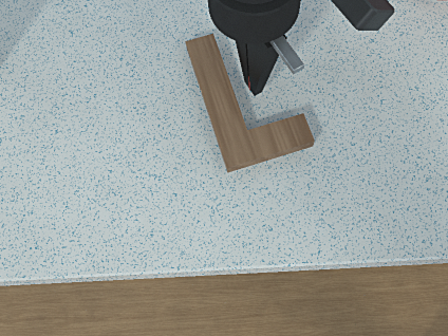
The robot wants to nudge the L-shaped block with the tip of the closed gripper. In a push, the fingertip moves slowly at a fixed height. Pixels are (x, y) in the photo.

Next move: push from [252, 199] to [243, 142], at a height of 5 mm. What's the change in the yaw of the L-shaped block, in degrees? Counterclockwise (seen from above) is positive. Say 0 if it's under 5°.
0

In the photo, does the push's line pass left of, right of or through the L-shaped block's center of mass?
Through it

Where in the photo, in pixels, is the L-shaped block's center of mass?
[236, 111]
